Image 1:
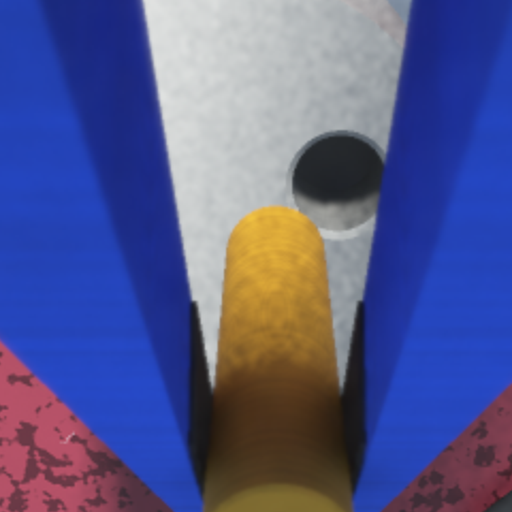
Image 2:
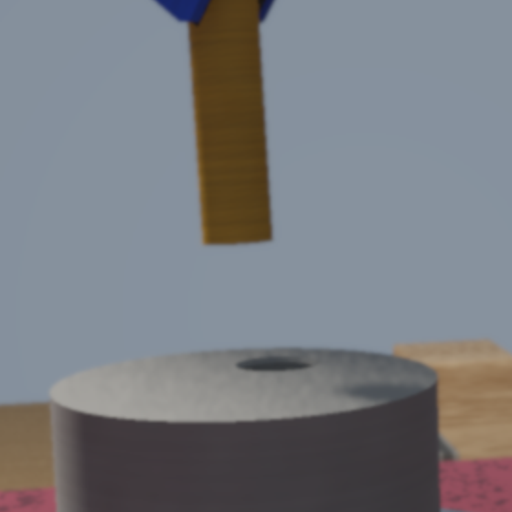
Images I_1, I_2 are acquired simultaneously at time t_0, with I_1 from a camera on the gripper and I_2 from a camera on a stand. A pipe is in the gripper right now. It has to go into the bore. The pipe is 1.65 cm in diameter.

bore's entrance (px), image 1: (339,186)
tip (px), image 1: (275,255)
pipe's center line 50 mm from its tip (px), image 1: (276,400)
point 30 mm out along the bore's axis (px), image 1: (348,251)
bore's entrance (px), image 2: (277,363)
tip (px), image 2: (237,242)
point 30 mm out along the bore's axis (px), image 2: (273,240)
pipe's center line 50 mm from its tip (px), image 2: (223,26)
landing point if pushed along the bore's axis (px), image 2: (243,371)
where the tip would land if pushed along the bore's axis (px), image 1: (275,188)
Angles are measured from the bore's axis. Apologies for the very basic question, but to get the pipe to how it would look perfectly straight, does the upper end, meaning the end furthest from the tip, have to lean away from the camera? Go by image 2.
No
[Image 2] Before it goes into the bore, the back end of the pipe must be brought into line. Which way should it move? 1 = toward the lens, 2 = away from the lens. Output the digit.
1
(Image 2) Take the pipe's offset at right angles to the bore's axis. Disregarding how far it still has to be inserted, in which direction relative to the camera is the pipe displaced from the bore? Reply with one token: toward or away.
toward
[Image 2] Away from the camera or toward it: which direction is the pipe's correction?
Away from the camera.
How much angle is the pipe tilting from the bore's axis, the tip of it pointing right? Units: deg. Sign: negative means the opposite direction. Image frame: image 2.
+1
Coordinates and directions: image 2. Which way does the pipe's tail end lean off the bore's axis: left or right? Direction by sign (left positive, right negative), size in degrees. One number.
+1
